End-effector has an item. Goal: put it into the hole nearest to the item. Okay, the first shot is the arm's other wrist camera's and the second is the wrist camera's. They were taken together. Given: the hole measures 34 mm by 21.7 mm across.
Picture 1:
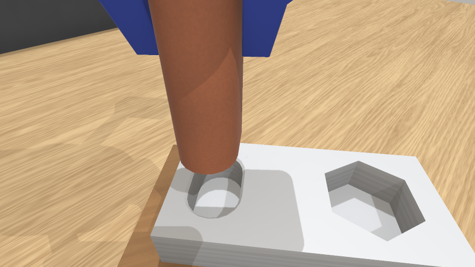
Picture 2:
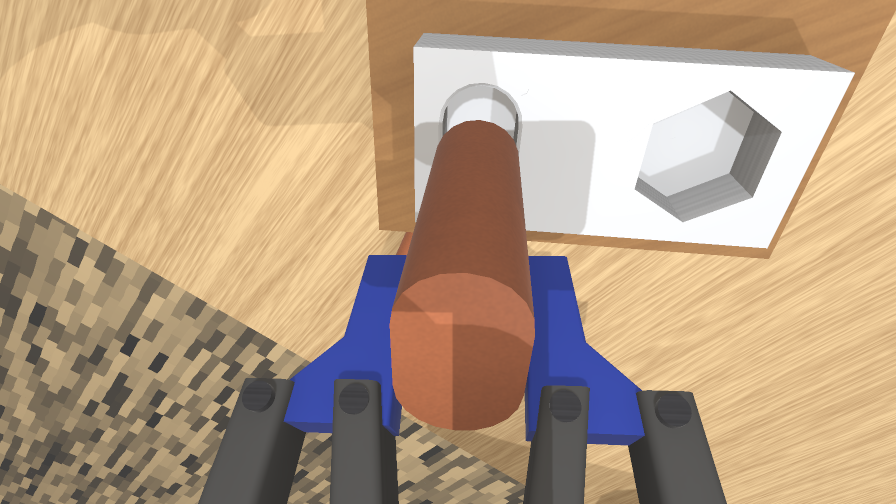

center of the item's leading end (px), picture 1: (212, 140)
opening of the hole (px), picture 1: (216, 181)
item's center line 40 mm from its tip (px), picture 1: (203, 27)
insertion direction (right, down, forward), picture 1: [-0.01, 0.76, 0.65]
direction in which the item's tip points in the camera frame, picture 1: [-0.01, 0.76, 0.65]
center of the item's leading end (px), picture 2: (475, 184)
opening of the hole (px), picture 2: (478, 146)
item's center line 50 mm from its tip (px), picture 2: (463, 318)
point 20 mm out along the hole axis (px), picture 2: (476, 175)
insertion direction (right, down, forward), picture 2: [0.08, -0.57, 0.82]
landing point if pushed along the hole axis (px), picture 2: (478, 148)
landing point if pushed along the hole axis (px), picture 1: (215, 182)
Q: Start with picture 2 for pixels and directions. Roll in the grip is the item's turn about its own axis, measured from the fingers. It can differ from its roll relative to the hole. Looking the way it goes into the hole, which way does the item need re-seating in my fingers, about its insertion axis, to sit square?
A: Counterclockwise
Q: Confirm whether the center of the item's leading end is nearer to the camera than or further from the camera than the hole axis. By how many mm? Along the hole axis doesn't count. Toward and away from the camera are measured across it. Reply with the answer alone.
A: further, 0.6 mm
